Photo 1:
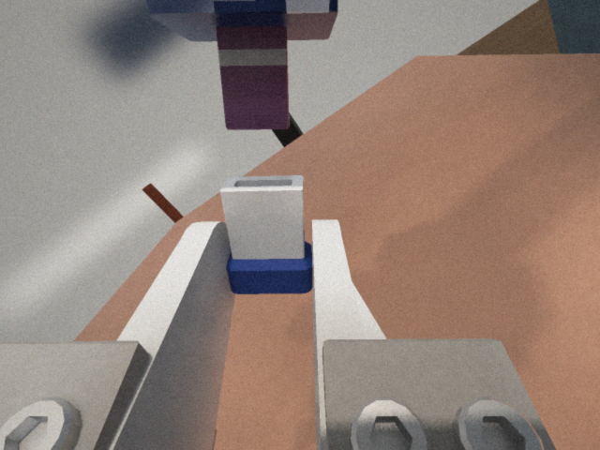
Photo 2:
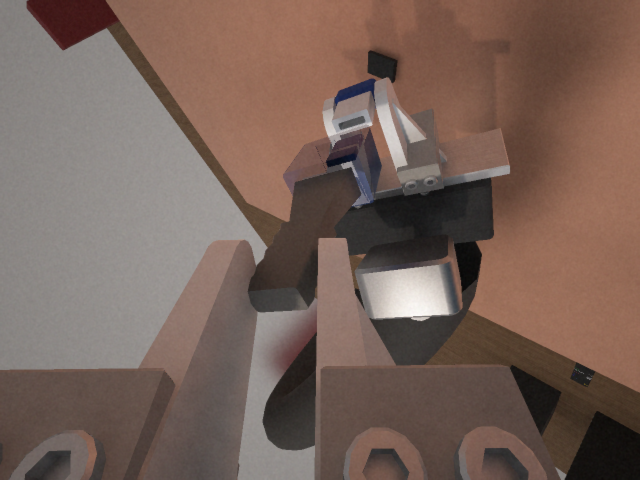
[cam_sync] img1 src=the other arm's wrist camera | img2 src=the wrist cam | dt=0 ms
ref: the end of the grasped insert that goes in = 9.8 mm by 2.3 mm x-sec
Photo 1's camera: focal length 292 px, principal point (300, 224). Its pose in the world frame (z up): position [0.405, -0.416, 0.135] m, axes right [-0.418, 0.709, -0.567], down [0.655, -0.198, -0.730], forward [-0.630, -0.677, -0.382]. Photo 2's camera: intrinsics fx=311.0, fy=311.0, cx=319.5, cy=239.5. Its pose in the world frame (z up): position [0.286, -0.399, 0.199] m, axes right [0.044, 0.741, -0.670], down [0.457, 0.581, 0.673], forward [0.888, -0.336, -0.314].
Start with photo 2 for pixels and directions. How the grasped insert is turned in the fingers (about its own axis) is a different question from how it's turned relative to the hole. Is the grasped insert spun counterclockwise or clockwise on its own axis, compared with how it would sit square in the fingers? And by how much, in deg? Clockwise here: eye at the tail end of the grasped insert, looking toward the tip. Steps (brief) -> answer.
Across its tip, its midline runs from (337, 143) to (362, 136)
Square in the fingers, that would run from (337, 139) to (362, 141)
So it's rolled about 22° counterclockwise
Answer: 22° counterclockwise
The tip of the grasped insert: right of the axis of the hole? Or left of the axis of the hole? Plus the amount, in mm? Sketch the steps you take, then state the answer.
Tip at (349, 140), hole at (351, 123)
Gap along the axis ≈ 9.7 mm
Pushed straight in, it lands at (353, 126)
Its miss has a component of 2.5 px right
Scale that way ≈ 2.65 px/mm
Offset = 2.5 / 2.65 = 0.9 mm
Answer: 0.9 mm right
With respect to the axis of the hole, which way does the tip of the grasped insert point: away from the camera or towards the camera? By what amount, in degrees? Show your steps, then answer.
If it were straight, the grasped insert would be seen about 33° from end-on
It's seen about 24° from end-on
Its tail end leans 33 - 24 = 9° towards the camera, so its tip points away from the camera
Answer: 9° away
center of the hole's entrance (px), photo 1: (263, 183)
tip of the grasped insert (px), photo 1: (258, 129)
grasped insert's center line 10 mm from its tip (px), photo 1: (253, 57)
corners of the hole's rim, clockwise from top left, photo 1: (236, 180), (292, 179), (291, 185), (233, 186)
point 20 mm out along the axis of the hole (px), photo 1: (250, 54)
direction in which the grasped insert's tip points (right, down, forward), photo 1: [0.01, 0.93, 0.37]
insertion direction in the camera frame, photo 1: [0.03, 0.86, 0.52]
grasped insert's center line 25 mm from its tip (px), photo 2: (334, 173)
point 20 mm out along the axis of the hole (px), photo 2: (343, 153)
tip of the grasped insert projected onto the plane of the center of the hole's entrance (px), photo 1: (263, 186)
